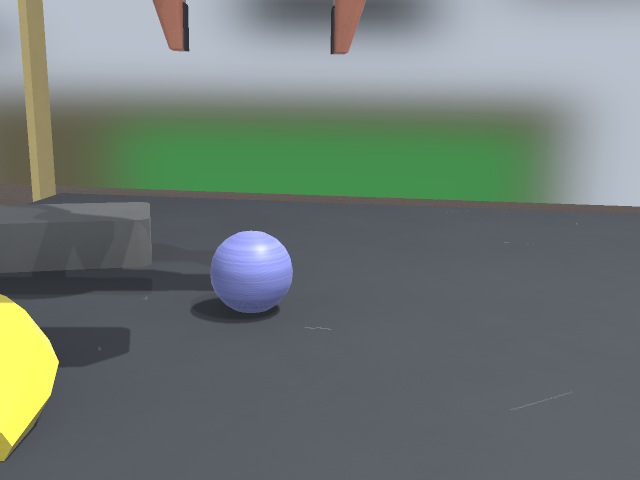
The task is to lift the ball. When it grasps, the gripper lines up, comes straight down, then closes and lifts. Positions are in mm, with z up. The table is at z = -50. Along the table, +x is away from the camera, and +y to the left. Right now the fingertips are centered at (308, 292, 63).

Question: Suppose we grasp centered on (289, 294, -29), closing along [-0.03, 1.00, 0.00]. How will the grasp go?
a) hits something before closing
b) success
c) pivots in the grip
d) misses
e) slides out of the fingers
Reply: b
